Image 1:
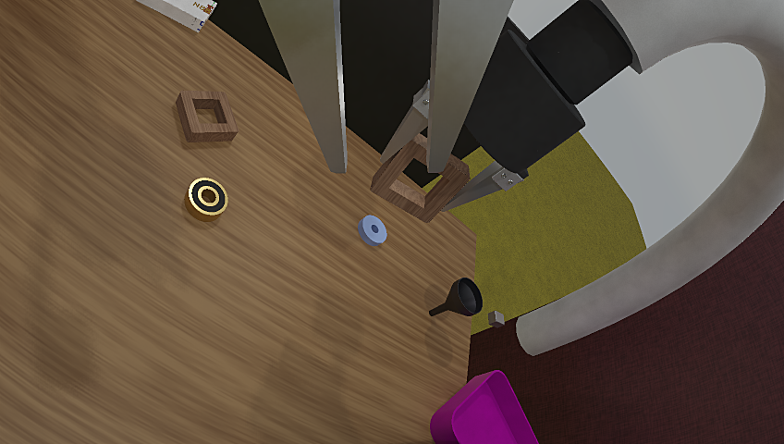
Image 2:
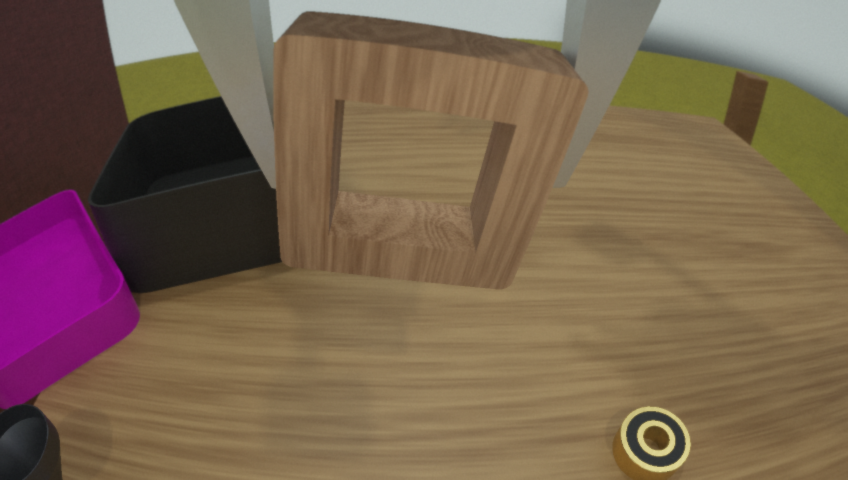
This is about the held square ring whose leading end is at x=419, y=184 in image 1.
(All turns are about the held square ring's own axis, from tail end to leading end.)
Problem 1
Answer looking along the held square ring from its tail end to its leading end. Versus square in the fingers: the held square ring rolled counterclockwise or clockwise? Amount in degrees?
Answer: Clockwise, 9 deg
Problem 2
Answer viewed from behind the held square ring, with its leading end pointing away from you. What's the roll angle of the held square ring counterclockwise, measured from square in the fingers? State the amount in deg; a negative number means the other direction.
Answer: -9
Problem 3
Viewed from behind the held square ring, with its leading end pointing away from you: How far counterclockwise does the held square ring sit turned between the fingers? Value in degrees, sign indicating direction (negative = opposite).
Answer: -9
